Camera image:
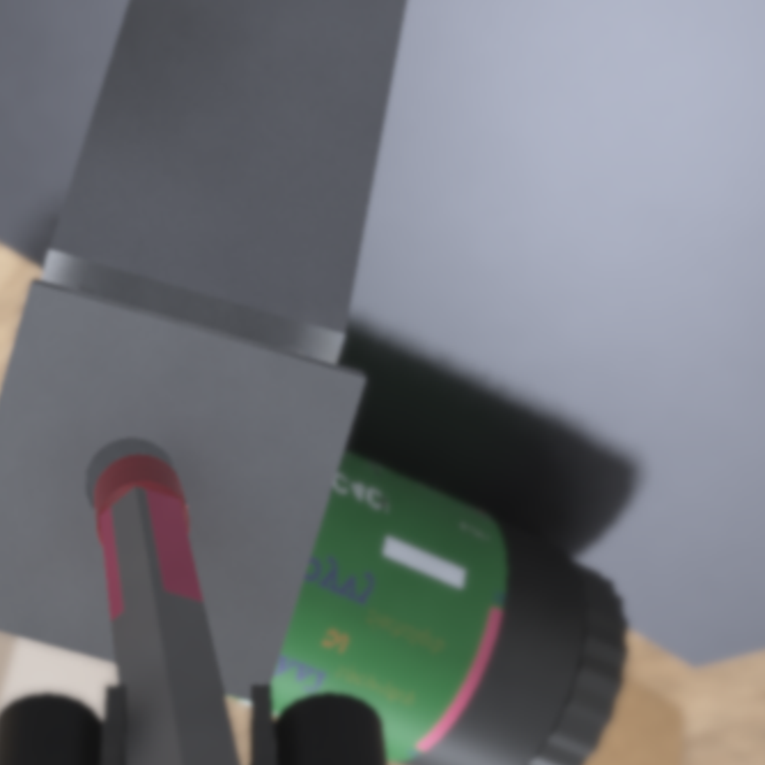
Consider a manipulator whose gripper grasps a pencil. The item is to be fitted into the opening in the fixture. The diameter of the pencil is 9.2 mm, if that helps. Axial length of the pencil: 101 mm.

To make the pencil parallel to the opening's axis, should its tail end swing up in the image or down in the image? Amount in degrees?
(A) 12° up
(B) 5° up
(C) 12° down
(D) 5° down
B
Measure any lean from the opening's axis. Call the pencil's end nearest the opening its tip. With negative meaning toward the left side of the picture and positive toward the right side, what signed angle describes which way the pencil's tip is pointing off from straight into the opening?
-5°
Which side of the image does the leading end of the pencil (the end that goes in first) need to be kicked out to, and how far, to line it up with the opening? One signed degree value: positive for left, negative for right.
-5°
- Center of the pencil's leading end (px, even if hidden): x=137, y=493
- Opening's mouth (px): x=131, y=483
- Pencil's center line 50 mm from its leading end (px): x=177, y=724
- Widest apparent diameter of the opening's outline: 93 px
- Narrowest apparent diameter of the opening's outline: 90 px
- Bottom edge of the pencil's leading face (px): x=137, y=525
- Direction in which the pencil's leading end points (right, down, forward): [-0.09, -0.22, 0.97]
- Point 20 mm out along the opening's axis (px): x=124, y=538
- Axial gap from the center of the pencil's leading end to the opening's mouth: 4 mm
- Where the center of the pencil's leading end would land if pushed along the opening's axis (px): x=138, y=483
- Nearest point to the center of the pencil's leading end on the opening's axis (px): x=130, y=493
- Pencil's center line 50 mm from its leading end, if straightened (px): x=118, y=669
